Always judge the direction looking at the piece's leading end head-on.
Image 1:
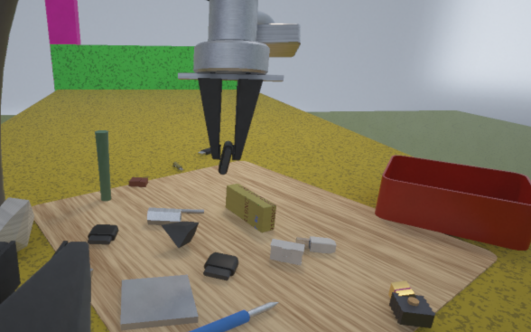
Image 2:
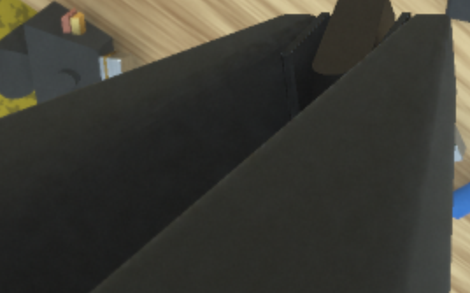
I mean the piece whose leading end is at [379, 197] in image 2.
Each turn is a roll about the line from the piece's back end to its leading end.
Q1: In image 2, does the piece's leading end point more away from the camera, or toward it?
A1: Away

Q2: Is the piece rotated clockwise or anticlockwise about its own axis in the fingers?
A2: Clockwise
